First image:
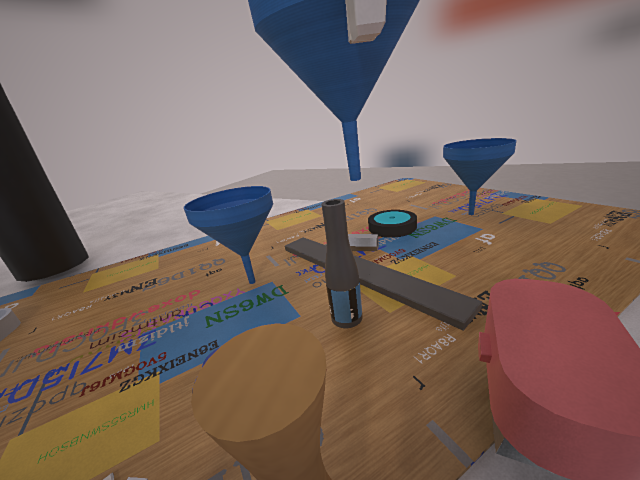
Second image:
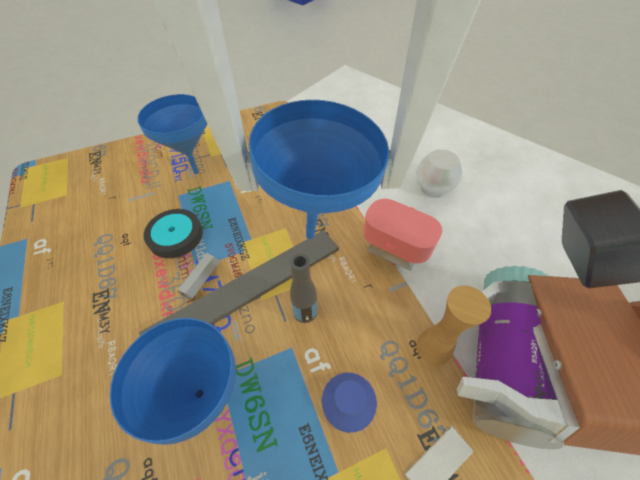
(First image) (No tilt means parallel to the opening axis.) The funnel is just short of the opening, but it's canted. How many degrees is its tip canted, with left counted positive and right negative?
-2°
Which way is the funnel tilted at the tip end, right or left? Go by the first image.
Right
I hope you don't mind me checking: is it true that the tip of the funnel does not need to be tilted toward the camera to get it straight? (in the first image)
No
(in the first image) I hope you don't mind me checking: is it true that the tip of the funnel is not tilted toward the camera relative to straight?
Yes
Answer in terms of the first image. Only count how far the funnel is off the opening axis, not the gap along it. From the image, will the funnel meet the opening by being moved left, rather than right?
Yes
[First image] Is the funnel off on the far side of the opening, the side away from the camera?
No
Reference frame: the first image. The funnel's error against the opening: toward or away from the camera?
Toward
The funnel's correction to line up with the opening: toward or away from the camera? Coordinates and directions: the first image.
Away
